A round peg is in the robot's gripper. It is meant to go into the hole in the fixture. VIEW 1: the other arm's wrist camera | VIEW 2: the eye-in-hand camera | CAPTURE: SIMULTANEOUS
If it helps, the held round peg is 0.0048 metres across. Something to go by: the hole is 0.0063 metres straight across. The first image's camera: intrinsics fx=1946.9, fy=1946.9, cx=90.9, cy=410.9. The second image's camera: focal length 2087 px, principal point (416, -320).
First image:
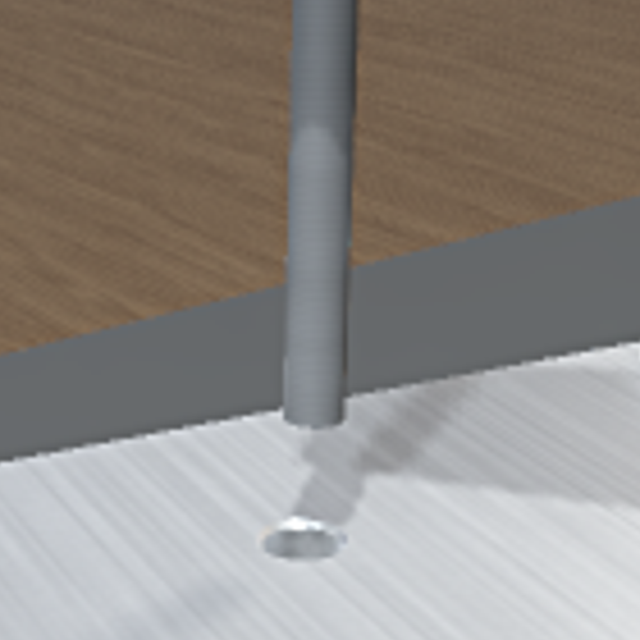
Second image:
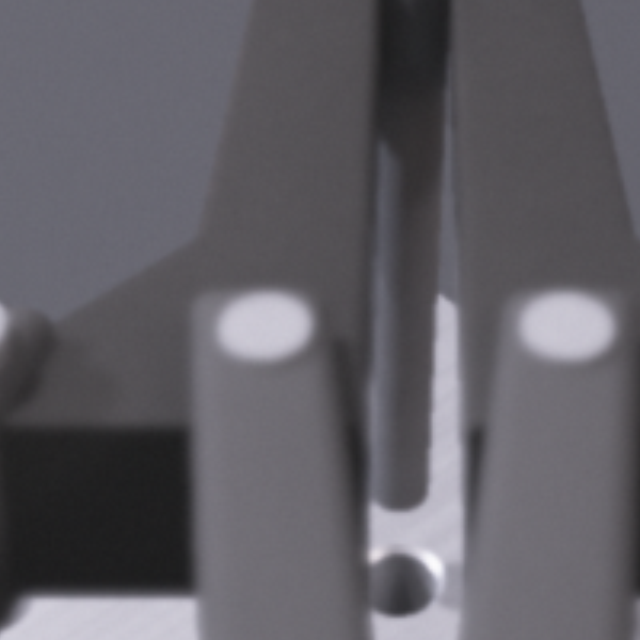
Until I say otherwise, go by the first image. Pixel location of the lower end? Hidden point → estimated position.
(314, 417)
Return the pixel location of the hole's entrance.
(301, 539)
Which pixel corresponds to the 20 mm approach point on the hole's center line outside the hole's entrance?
(305, 305)
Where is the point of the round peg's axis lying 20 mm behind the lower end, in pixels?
(321, 167)
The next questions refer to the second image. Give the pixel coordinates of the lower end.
(398, 488)
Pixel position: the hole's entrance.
(398, 580)
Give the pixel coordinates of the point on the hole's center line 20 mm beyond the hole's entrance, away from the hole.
(398, 391)
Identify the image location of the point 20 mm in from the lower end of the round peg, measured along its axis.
(405, 288)
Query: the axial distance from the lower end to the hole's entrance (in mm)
10.8
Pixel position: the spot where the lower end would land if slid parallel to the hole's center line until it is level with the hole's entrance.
(399, 588)
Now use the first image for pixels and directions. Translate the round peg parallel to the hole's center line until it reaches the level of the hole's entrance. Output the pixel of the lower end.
(311, 540)
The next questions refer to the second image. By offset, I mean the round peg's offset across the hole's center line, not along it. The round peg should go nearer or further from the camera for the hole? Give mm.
Further, 0.8 mm.
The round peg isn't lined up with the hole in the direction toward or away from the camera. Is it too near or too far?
Too near
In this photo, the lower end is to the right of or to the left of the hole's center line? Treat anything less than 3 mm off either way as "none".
none
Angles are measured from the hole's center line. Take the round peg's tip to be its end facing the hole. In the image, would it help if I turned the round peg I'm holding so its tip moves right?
Yes
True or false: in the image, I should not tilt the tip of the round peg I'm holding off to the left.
True
